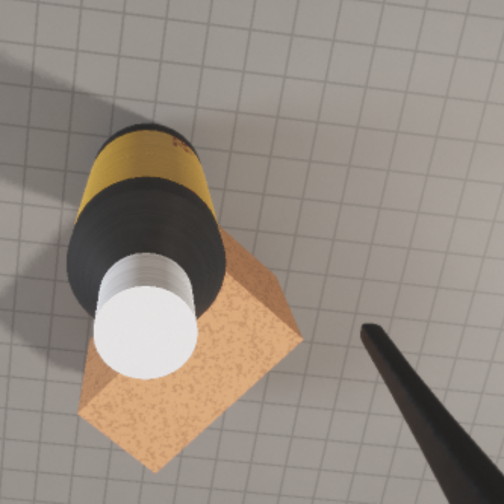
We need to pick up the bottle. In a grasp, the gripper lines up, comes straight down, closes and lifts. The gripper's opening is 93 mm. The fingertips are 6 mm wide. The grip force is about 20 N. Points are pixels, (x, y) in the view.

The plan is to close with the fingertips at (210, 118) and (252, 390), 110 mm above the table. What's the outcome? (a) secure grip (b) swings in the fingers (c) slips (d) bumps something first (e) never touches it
e
